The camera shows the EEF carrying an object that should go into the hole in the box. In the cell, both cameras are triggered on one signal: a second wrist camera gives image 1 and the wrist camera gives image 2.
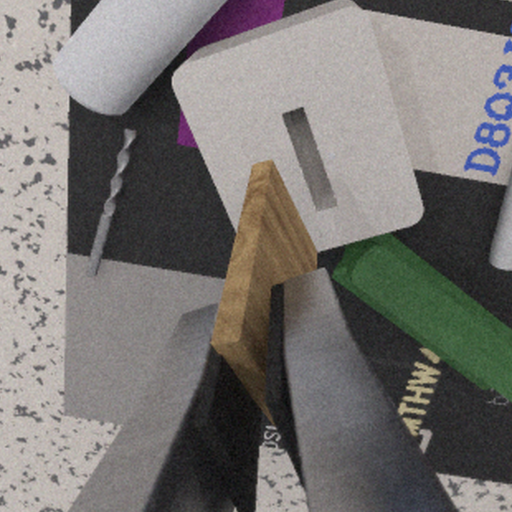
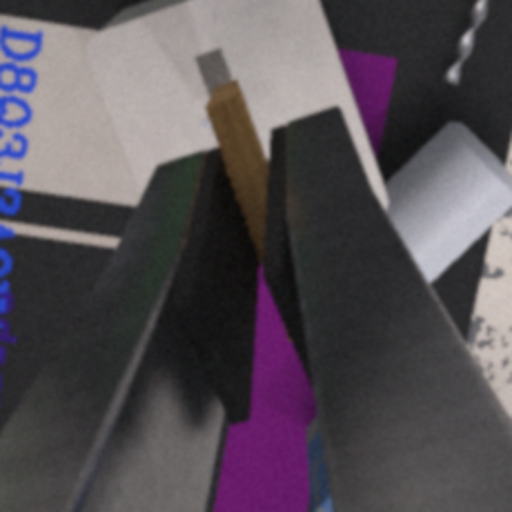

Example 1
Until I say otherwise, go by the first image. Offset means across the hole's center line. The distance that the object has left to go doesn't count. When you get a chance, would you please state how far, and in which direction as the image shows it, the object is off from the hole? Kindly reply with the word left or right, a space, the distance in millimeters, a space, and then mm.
left 5.8 mm

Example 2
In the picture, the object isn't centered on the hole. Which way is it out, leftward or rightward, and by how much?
Leftward, 5.8 mm
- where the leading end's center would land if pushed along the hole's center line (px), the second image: (255, 109)
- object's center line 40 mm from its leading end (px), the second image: (262, 208)
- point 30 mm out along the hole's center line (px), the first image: (312, 213)
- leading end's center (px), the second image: (252, 156)

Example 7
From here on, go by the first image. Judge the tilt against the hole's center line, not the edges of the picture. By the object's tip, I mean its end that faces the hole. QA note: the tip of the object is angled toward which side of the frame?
Right

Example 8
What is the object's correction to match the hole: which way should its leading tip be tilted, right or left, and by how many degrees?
Left, 3 degrees
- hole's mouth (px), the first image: (310, 162)
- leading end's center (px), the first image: (287, 210)
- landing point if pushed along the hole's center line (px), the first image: (289, 166)

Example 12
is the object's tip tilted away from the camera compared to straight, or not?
no

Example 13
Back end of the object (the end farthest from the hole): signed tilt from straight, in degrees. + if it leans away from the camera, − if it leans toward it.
15°
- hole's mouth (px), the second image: (230, 114)
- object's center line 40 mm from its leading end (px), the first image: (266, 371)

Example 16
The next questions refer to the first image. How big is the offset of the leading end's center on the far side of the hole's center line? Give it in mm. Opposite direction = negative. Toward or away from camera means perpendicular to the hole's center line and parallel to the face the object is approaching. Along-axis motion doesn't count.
1.3

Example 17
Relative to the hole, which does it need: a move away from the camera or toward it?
toward
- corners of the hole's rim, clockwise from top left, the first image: (281, 114), (303, 107), (337, 206), (317, 212)
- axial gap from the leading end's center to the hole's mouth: 26.1 mm

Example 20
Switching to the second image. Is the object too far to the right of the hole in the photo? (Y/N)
Y

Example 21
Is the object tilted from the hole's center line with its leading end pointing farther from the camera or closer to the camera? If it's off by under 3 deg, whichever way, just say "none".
farther

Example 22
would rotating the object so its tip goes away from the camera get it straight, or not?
no
